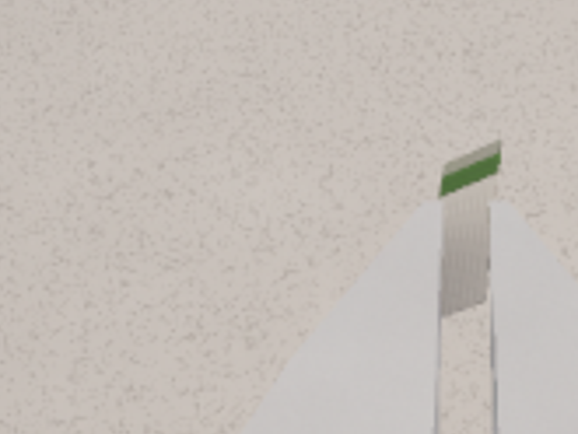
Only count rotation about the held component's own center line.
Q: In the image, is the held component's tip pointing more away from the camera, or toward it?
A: Away
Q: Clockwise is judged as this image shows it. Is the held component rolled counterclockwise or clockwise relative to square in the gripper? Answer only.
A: Counterclockwise
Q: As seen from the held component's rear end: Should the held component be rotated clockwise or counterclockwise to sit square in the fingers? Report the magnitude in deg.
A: 29.9° clockwise
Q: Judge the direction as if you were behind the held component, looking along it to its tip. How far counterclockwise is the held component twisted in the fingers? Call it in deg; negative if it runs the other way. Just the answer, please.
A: +29.9
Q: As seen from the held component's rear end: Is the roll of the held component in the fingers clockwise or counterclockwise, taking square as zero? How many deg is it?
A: 29.9° counterclockwise
